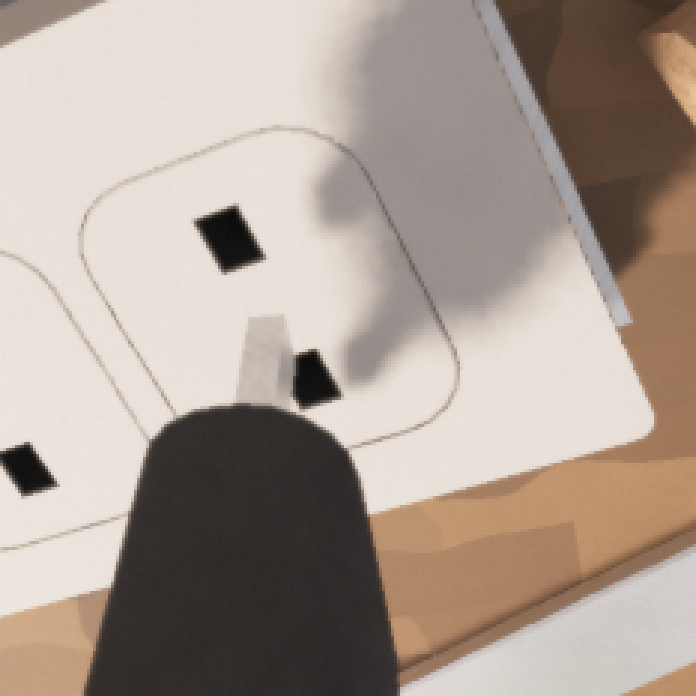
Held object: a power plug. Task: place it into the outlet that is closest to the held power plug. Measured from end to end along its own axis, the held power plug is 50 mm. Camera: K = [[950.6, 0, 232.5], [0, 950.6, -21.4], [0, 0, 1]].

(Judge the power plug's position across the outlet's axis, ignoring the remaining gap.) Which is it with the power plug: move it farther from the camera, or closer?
Move it closer to the camera, 5.4 mm.
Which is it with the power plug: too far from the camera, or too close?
Too far from the camera, 5.4 mm.
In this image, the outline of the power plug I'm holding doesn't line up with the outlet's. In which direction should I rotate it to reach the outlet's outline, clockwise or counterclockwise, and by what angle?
Counterclockwise, 15°.
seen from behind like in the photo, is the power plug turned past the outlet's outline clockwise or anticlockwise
clockwise
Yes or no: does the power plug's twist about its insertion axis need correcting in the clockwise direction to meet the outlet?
No
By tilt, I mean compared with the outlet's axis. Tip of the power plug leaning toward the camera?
Yes
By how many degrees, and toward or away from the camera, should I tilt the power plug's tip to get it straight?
2 degrees, away from the camera.
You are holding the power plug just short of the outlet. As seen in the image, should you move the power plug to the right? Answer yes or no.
No
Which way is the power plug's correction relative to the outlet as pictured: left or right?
Left
